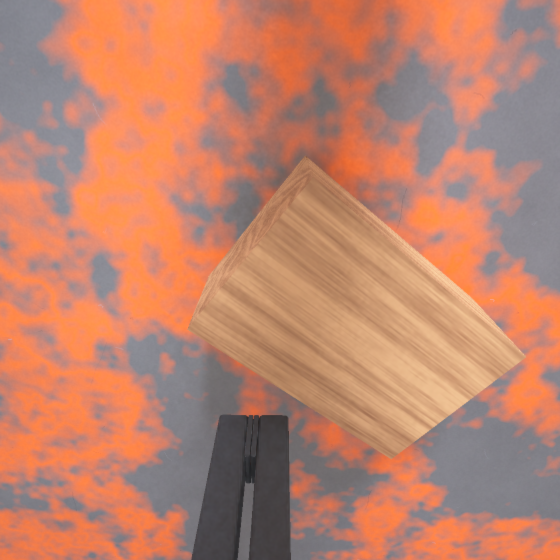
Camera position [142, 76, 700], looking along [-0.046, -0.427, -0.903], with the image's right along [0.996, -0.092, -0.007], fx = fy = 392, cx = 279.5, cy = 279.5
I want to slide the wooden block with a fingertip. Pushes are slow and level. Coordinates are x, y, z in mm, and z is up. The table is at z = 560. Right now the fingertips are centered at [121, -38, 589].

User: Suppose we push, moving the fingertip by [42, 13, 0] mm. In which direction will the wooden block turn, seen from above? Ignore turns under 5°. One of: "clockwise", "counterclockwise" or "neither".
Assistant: counterclockwise

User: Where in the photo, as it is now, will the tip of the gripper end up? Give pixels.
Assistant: [365, 393]

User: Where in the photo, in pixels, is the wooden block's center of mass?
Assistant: [349, 311]

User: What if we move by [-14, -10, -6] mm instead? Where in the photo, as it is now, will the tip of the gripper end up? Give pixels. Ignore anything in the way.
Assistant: [223, 437]

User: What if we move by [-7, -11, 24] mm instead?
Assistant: [233, 506]

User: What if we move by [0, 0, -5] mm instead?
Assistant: [255, 418]

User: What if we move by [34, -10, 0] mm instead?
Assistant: [344, 442]

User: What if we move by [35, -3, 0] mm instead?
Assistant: [347, 429]

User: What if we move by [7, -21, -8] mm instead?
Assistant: [277, 448]
